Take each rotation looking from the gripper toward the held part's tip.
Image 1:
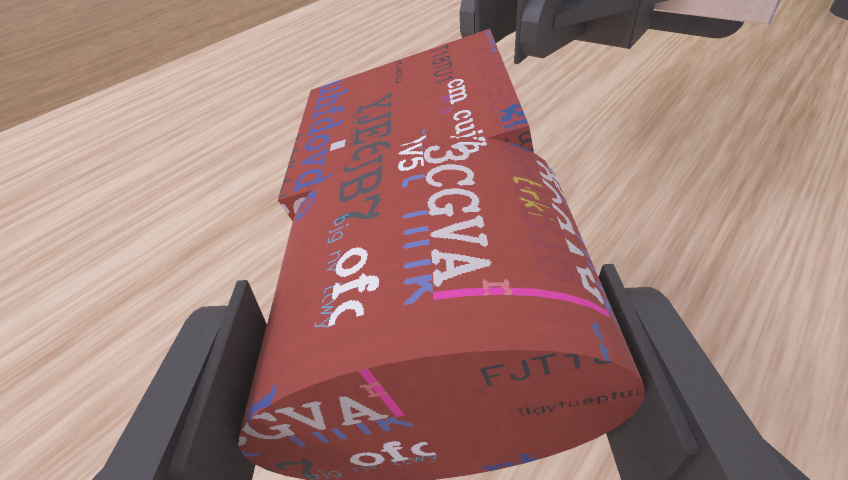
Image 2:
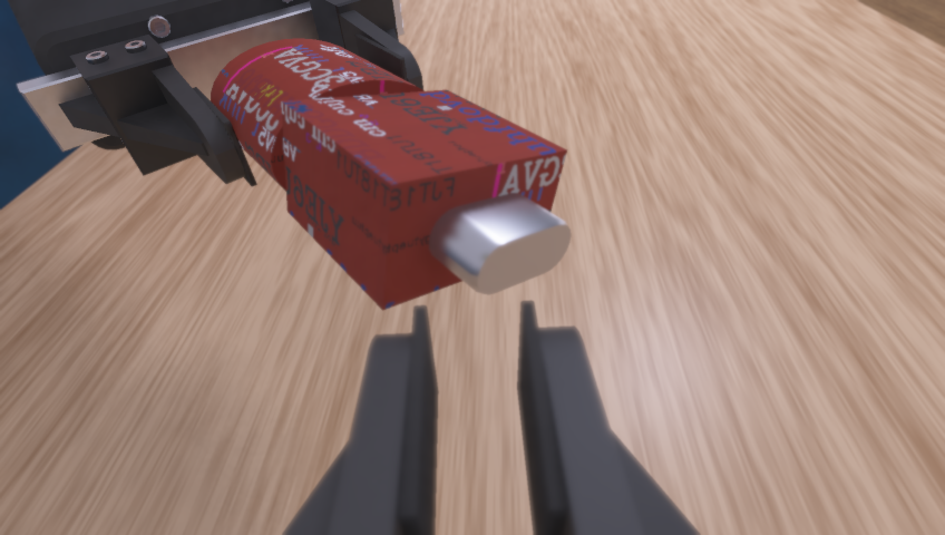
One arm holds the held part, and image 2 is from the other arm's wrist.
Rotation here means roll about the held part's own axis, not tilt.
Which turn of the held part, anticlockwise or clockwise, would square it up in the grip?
Clockwise
